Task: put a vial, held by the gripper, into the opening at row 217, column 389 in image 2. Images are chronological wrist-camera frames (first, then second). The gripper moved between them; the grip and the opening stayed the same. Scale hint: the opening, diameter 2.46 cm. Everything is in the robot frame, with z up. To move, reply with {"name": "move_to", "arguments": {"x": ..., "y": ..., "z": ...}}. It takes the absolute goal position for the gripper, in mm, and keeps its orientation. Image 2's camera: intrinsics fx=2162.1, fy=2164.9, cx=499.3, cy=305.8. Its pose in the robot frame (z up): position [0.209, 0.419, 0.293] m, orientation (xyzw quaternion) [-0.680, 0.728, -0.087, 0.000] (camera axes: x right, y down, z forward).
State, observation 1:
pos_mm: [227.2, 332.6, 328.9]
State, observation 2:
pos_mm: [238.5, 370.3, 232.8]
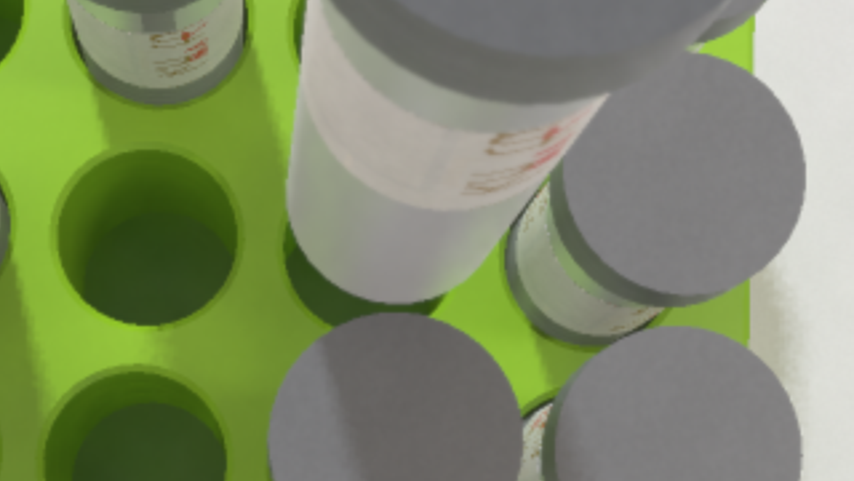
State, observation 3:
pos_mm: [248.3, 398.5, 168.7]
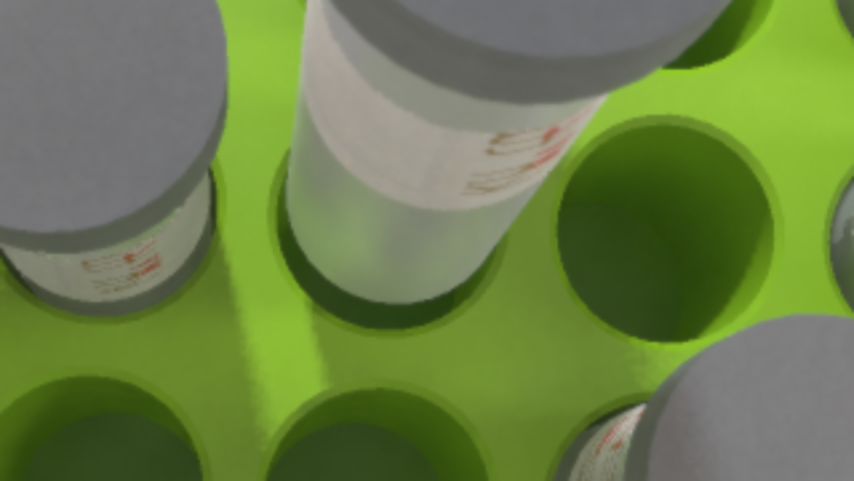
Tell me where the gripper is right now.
[248.3, 398.5, 168.7]
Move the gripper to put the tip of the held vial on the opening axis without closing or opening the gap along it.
{"name": "move_to", "arguments": {"x": 247.6, "y": 398.6, "z": 168.7}}
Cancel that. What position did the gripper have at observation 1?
[227.2, 332.6, 328.9]
